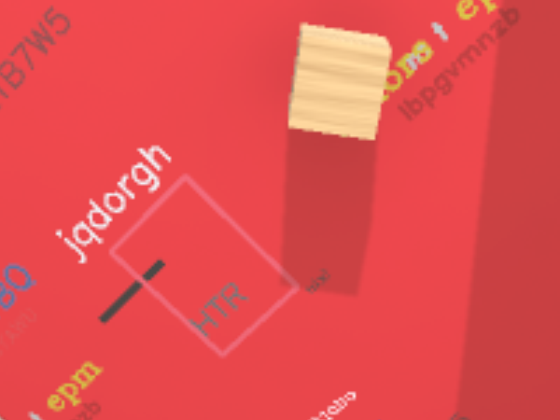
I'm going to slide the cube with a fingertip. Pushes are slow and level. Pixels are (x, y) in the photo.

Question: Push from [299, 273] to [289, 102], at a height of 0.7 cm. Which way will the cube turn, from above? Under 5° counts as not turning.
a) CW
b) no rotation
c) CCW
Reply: a
